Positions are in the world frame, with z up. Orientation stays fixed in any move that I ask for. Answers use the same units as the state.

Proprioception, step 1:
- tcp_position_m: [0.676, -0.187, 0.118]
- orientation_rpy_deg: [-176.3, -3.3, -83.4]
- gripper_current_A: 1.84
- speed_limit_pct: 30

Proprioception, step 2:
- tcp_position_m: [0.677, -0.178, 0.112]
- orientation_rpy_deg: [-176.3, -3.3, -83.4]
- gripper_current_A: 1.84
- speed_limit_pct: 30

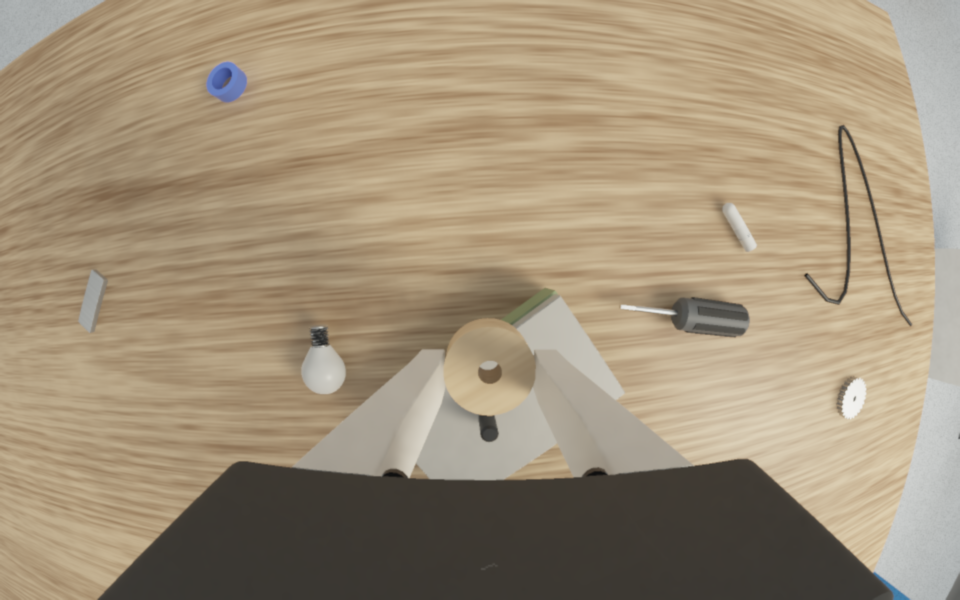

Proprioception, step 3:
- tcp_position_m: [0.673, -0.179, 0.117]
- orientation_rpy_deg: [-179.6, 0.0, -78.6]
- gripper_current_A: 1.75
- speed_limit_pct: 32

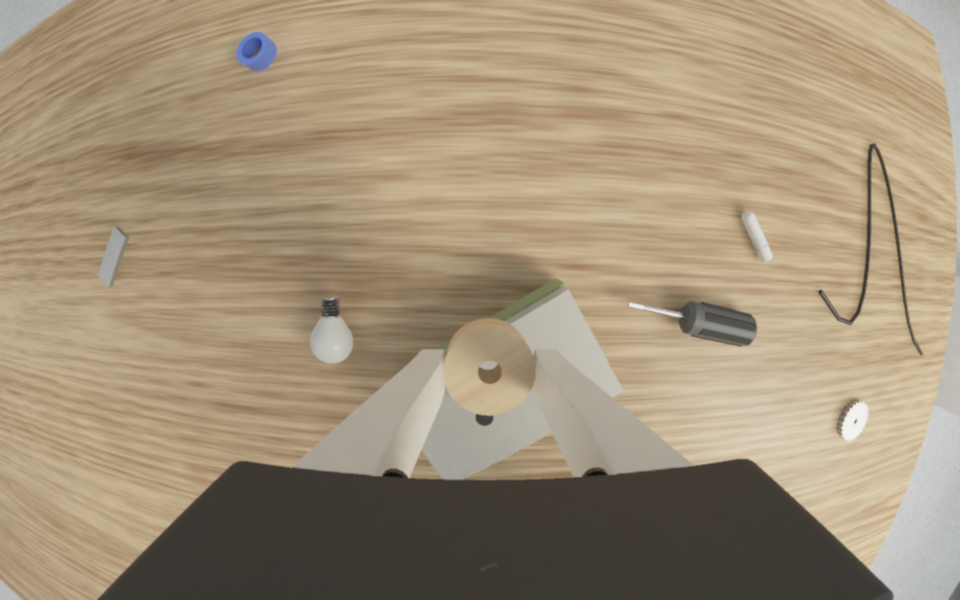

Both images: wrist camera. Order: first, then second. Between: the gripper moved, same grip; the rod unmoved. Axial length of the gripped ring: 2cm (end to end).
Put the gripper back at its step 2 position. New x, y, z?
[0.677, -0.178, 0.112]
